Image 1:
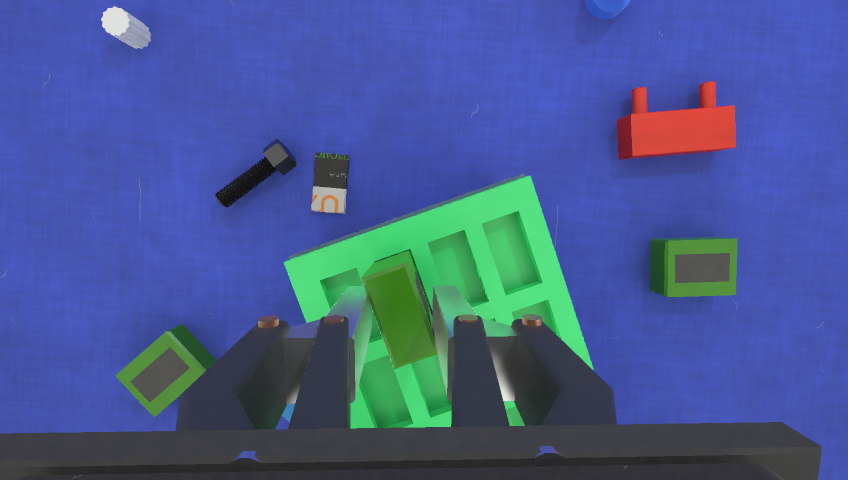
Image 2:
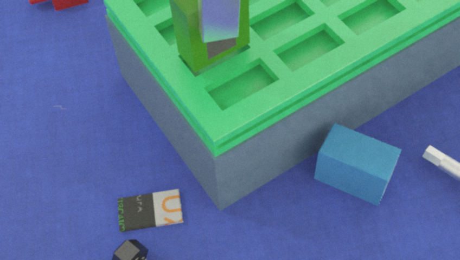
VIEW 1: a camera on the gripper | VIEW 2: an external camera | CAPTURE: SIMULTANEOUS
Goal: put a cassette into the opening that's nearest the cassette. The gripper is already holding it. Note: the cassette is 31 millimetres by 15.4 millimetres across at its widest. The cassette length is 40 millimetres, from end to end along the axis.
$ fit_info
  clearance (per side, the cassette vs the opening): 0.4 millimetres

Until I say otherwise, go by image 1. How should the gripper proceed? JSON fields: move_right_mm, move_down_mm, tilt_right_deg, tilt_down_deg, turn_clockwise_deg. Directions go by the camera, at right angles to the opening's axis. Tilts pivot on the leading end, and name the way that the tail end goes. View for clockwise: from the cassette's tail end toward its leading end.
{"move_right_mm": 0.3, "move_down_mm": 0.1, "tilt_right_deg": 0, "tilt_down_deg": 0, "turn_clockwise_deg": 0}
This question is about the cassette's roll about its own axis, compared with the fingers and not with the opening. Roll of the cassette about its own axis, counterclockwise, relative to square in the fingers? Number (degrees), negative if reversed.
19.5
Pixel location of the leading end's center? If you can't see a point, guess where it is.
(403, 291)
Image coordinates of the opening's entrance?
(404, 291)
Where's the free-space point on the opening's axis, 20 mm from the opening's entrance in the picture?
(403, 302)
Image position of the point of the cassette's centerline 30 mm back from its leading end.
(401, 309)
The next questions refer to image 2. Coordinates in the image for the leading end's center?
(214, 49)
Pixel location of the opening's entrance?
(214, 51)
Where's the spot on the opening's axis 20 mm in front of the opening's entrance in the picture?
(211, 22)
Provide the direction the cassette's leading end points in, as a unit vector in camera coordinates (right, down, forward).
[0.04, 0.54, 0.84]
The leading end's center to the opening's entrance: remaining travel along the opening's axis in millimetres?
2.2 mm
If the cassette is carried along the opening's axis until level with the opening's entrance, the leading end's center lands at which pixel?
(214, 52)
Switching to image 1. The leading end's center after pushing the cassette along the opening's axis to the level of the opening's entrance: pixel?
(403, 290)
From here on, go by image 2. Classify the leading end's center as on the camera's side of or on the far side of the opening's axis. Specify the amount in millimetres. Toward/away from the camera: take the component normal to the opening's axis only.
Camera's side, 0.4 mm
